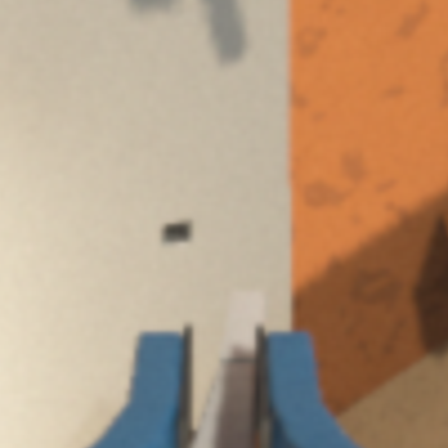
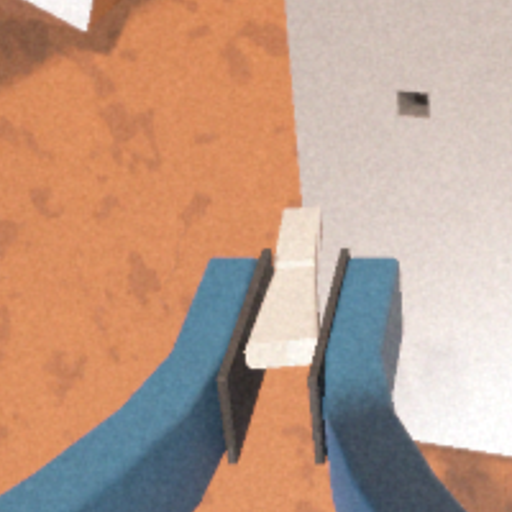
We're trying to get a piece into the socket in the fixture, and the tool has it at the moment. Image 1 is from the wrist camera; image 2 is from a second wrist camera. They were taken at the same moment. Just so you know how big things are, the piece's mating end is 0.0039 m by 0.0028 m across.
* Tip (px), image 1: (249, 301)
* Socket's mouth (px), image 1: (177, 233)
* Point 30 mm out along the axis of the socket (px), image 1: (251, 338)
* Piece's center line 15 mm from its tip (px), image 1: (237, 368)
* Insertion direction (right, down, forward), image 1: [-0.32, -0.32, 0.89]
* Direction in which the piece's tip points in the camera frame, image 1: [0.10, -0.34, 0.94]
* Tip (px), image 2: (303, 219)
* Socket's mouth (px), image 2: (413, 104)
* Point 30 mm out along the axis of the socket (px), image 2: (298, 178)
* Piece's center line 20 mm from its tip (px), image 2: (292, 293)
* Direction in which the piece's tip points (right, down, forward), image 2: [-0.10, -0.37, 0.92]
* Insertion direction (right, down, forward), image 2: [0.32, -0.35, 0.88]
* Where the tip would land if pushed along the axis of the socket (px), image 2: (415, 140)
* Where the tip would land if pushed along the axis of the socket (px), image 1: (176, 202)
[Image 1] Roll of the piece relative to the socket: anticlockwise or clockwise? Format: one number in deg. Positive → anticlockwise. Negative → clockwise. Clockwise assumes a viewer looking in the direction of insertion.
+2
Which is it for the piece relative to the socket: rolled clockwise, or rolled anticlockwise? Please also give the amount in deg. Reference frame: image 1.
2 deg anticlockwise
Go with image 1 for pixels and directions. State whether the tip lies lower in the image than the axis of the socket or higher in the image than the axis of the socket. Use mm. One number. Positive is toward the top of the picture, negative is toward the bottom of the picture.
+4.7
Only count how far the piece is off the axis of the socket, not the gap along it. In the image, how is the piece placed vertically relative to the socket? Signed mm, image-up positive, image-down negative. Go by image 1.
+4.7 mm
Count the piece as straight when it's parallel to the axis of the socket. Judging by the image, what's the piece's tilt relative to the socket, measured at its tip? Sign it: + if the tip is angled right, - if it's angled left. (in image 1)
25°
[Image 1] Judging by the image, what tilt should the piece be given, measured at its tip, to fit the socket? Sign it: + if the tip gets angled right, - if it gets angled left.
-25°
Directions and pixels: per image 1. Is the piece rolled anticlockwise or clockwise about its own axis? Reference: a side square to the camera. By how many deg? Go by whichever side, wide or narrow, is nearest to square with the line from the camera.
Can't tell exactly from this view: probably between 2 deg anticlockwise and 44 deg anticlockwise. A closer look or another angle would help.
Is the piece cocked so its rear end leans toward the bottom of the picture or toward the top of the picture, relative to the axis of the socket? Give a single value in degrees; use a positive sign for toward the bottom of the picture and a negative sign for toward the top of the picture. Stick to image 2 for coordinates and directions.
0
